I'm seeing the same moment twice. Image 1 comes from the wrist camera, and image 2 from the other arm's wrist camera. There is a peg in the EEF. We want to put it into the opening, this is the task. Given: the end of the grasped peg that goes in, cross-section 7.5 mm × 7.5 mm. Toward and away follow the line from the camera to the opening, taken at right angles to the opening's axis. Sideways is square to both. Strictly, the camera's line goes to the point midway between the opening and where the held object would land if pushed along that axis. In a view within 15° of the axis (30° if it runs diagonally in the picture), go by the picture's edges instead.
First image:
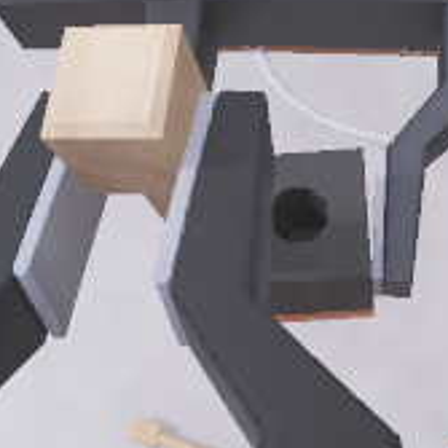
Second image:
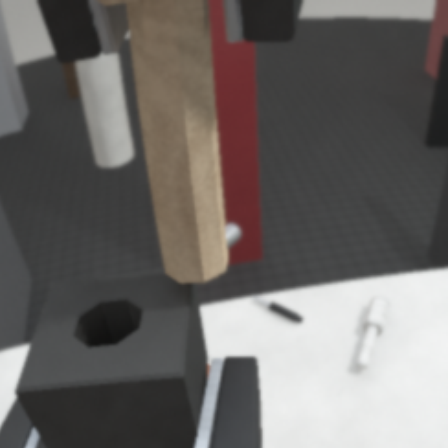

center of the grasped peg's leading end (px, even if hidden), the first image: (216, 245)
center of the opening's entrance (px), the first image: (297, 213)
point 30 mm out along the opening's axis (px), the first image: (269, 113)
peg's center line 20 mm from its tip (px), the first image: (183, 194)
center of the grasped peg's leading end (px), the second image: (197, 268)
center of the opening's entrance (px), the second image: (107, 321)
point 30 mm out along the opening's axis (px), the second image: (46, 90)
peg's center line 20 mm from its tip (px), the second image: (178, 116)
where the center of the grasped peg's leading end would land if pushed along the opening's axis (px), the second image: (200, 286)
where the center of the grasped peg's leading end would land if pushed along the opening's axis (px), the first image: (220, 252)
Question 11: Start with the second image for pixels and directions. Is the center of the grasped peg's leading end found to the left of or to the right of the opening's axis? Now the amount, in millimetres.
13 mm right
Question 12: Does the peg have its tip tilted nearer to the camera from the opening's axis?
yes
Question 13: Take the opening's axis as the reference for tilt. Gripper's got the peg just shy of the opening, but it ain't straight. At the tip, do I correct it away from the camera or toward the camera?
Away
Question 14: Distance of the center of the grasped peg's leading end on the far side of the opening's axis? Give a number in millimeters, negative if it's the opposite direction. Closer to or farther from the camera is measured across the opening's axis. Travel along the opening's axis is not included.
2
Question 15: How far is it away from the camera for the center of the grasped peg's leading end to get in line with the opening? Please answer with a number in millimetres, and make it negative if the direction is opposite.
-2
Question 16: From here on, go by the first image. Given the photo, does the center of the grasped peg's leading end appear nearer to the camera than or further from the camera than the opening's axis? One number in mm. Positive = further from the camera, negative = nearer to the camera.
-1
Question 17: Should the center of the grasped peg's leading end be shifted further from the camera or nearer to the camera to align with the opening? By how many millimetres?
1 mm further
